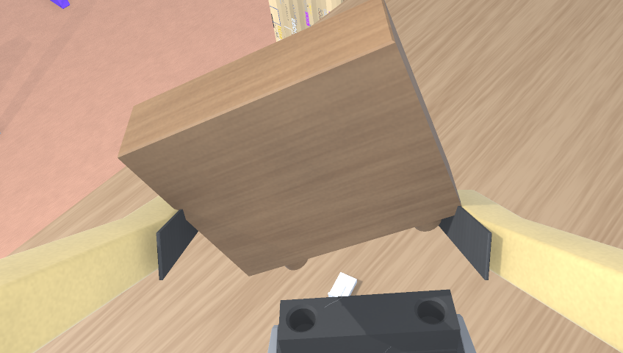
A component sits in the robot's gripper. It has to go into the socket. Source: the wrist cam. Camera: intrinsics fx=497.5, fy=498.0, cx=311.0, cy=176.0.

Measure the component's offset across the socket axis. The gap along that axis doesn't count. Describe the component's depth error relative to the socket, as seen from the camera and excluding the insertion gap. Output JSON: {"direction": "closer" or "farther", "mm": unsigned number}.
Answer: {"direction": "farther", "mm": 7}
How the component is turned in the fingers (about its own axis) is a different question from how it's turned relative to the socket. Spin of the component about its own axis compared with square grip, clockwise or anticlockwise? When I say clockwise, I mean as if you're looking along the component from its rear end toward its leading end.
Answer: Anticlockwise
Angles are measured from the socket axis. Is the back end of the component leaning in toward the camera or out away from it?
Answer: toward
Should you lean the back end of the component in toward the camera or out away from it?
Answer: away
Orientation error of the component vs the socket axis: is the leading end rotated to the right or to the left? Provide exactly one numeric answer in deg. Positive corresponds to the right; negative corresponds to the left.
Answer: 19.3
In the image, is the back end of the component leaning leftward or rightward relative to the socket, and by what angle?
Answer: Leftward, 19.3°
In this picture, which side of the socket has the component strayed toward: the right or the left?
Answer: It has strayed toward the left.
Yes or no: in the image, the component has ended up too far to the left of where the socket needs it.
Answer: Yes
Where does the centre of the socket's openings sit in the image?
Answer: [366, 314]
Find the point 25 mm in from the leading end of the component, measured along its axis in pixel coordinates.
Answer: [323, 189]
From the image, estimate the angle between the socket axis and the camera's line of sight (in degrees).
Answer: 34.2
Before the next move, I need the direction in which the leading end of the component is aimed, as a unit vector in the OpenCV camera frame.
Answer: [0.43, 0.60, 0.68]
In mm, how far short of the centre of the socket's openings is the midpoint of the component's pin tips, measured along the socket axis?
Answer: 26 mm
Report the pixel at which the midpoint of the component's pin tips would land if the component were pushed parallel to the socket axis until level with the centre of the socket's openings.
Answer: [363, 295]
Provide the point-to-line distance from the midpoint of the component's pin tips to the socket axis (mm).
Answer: 7
